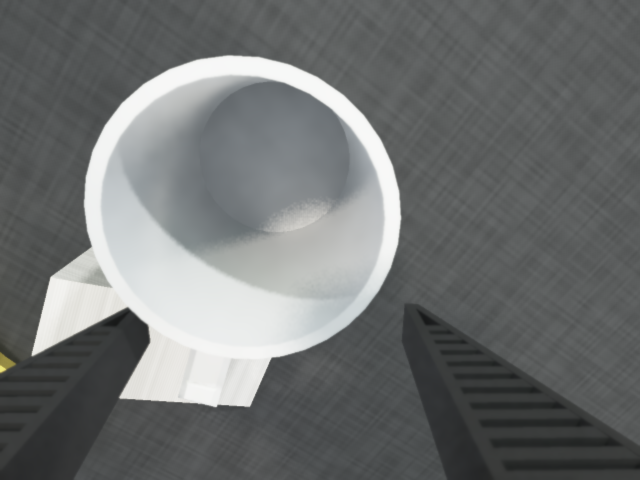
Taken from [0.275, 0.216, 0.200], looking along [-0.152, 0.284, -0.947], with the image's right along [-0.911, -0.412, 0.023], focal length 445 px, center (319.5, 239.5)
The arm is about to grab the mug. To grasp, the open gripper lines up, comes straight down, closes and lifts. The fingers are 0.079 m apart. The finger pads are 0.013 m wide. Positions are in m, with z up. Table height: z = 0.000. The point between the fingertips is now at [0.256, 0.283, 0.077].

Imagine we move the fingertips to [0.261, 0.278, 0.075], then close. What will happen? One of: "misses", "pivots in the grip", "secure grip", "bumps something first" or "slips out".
secure grip
